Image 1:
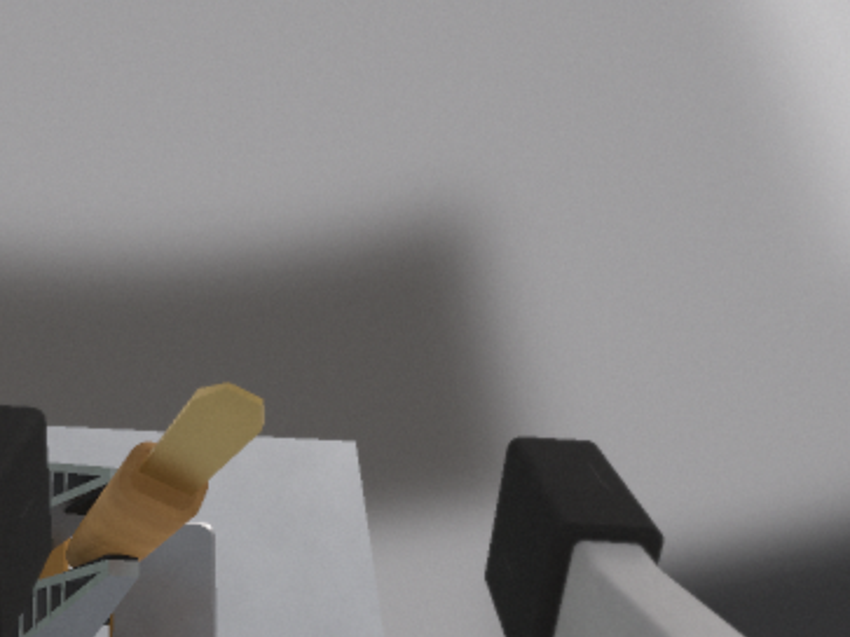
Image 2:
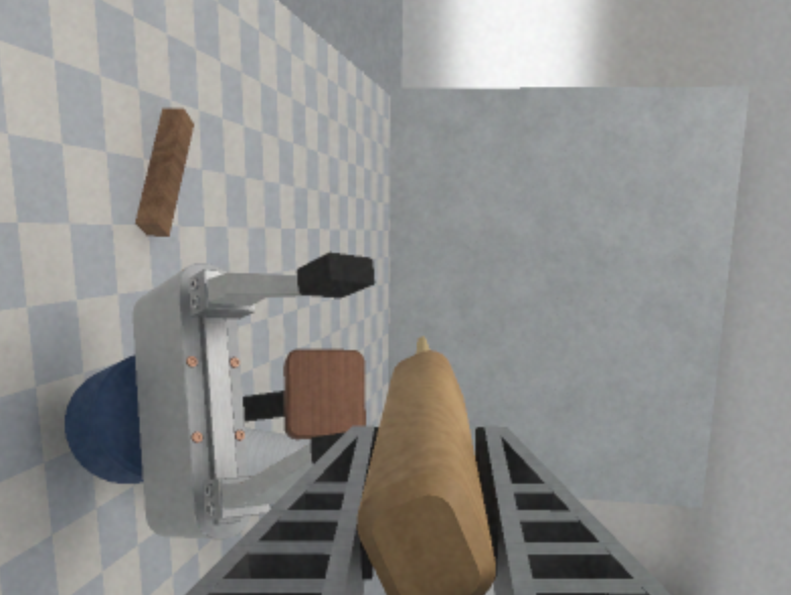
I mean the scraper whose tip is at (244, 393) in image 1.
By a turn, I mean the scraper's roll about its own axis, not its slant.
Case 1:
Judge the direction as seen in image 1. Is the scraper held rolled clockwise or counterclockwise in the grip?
Clockwise

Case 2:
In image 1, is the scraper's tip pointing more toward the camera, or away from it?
Toward
